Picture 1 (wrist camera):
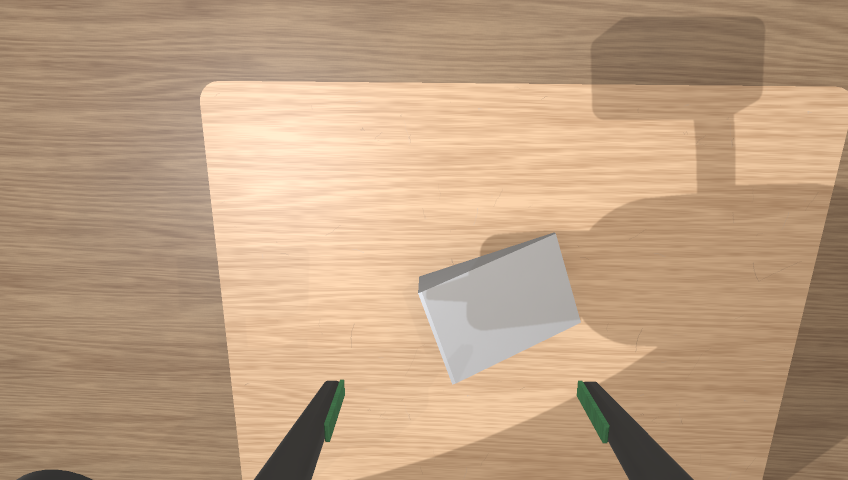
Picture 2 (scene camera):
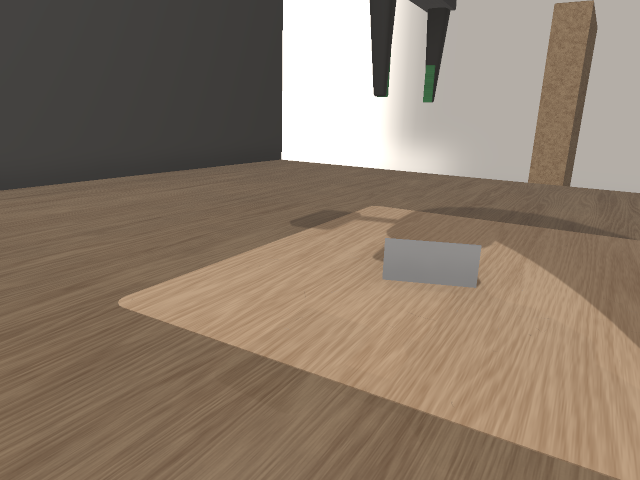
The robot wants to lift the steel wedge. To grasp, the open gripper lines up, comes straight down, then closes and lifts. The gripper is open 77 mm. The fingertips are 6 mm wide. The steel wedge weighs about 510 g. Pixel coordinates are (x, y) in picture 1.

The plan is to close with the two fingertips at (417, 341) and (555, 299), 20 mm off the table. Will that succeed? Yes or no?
No
